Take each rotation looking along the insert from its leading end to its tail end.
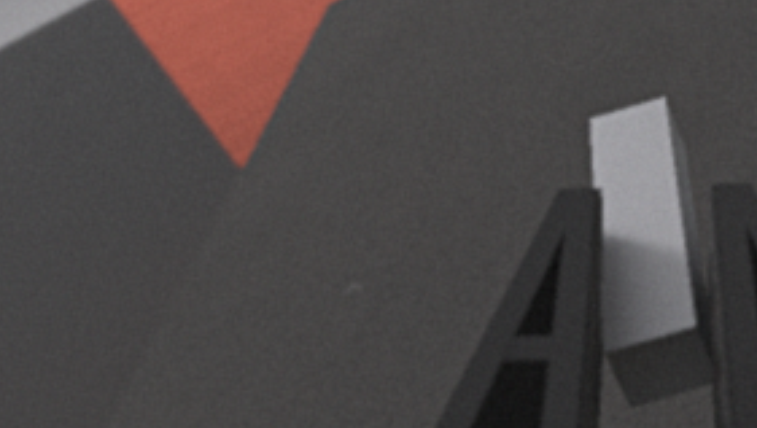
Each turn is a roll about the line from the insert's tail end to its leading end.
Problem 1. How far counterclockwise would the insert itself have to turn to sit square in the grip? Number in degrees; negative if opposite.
16
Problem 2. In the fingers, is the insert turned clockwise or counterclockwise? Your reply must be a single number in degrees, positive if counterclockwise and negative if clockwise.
-16
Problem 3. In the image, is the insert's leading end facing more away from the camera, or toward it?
Away
